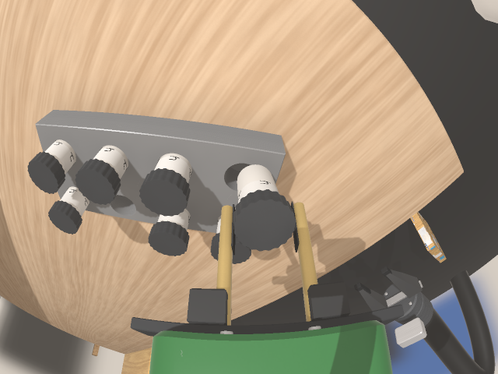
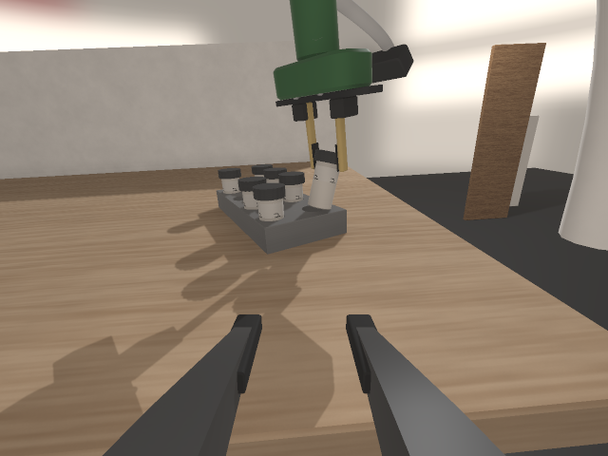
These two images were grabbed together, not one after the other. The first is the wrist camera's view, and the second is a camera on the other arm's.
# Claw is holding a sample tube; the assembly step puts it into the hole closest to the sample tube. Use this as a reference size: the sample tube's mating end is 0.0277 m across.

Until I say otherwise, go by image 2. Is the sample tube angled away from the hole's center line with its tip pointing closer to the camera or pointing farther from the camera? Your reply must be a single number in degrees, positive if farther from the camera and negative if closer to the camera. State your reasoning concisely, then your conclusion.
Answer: If it were straight, the sample tube would be seen about 74° from end-on
It's seen about 82° from end-on
Its tail end leans 82 - 74 = 8° farther from the camera, so its tip points closer to the camera
=> -8
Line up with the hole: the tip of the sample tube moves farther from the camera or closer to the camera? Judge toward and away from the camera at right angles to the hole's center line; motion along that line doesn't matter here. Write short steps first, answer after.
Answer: Image 2: tip at [319, 207], hole at [313, 208]
Image 1: tip at [254, 180], hole at [242, 178]
Let g be the gap along the axis, d the offset away from image 2's camera, and s the offset to the right in image 2
s ≈ 6.7 mm
In image 2 it looks 1.3 mm out along the axis: 0.96 g + 0.28 d = 1.3
In image 1 it looks 9.9 mm across the axis (right is positive): -0.77 d + 0.64 s = 9.9
Solving: g = 3.5 mm, d = -7.3 mm
=> farther
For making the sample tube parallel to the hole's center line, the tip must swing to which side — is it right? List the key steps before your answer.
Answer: Tip at [319, 207]
50 mm back along its center line: [328, 163]
If it were straight, that would be at [317, 163]
The difference has a component of 10.8 px right
At about 0.9 px/mm, that's 10.8 / 0.9 = 12.0 mm
Its tail end leans asin(12.0 / 50) = 14° that way, so its tip points left
=> yes
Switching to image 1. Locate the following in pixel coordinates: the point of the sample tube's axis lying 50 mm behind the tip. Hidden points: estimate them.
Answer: [262, 215]
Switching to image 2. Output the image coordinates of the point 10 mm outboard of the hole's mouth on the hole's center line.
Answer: [313, 200]
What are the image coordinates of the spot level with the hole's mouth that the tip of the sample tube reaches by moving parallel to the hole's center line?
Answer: [319, 209]
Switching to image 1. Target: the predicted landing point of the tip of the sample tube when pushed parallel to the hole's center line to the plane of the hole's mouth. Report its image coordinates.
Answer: [254, 178]
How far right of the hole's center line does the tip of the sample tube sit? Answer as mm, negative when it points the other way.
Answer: 9.9
